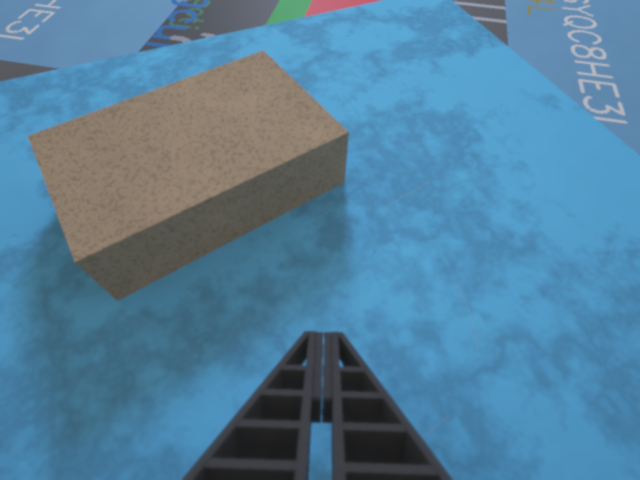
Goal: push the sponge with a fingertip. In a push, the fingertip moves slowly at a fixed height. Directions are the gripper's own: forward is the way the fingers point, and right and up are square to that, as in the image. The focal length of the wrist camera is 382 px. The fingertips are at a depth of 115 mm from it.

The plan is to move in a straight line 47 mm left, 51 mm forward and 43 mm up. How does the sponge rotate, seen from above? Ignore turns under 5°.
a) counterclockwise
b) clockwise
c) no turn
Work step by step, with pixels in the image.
The push goes from [323, 341] to [208, 173].
In the image, it goes mostly up.
The center of mass is at [198, 160]. Projected to the push's height, it's at [196, 153].
The push's line passes through the center of mass.
Pushing up, through the center of mass, slides it with almost no turn.
Answer: c
